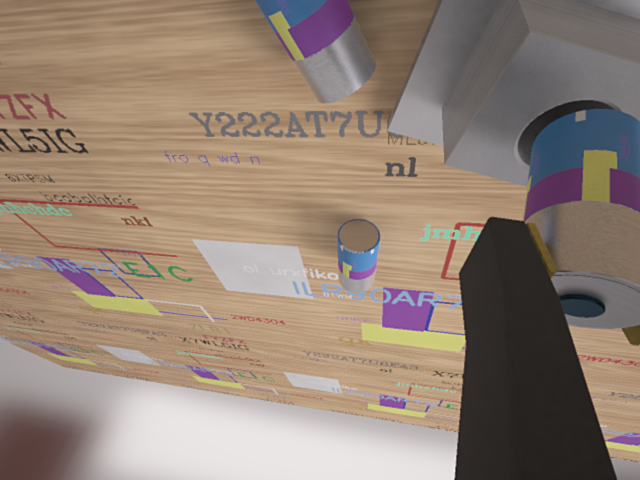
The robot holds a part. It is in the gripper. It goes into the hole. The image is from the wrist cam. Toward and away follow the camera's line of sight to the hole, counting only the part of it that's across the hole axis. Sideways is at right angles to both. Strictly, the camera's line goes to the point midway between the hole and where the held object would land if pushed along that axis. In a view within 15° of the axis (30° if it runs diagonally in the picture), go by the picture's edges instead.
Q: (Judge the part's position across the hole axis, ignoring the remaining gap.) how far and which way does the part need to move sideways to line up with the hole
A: 4 mm left
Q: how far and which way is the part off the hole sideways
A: 4 mm right
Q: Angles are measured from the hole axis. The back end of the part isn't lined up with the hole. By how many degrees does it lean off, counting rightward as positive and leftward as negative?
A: -12.8°
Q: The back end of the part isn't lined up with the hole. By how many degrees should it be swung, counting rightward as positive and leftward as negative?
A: +12.8°
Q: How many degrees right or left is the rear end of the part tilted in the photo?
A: 12.8° left.
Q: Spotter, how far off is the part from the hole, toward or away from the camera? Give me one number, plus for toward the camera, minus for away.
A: +3 mm
